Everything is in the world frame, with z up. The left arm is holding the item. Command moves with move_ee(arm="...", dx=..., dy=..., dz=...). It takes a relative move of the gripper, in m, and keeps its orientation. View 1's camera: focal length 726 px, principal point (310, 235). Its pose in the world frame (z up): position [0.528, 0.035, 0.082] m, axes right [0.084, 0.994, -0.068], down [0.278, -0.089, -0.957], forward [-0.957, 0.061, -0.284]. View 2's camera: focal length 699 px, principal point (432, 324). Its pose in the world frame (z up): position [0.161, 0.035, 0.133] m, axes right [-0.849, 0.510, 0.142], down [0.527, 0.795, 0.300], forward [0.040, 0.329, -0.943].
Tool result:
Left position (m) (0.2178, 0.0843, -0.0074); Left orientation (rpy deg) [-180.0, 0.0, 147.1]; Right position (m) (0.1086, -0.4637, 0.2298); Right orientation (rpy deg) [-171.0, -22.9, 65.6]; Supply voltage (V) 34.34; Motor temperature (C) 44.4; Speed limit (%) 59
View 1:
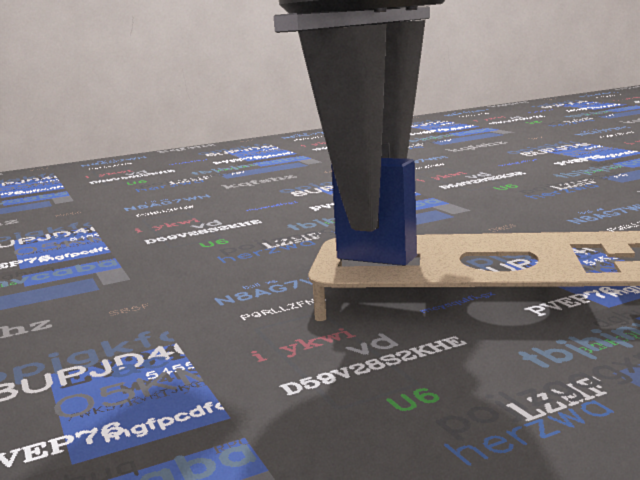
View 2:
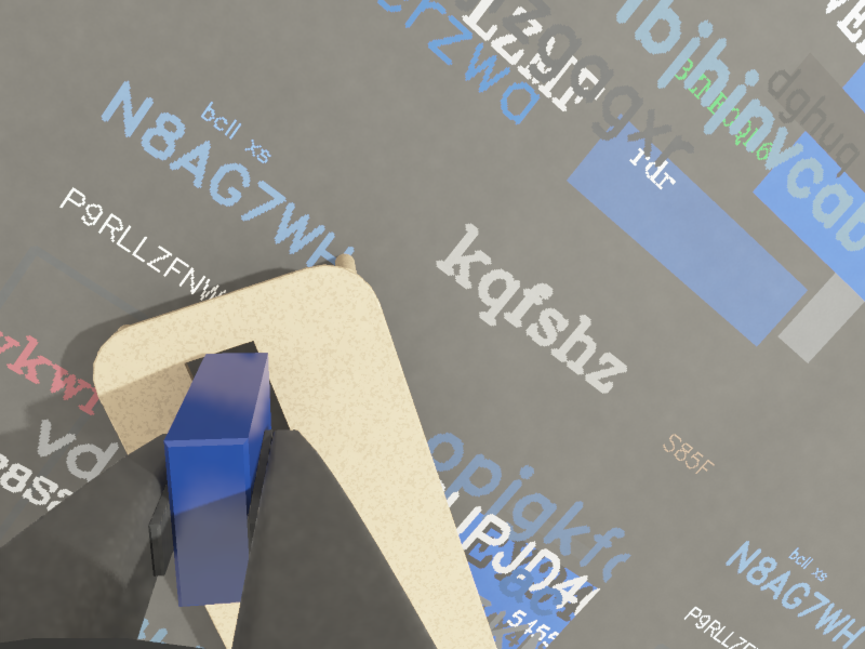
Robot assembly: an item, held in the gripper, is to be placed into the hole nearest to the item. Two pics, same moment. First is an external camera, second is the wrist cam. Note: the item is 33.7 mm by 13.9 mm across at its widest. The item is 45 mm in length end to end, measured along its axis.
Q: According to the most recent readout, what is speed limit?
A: 59%
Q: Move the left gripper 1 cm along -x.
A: move_ee(arm="left", dx=-0.0100, dy=0.0000, dz=0.0000)
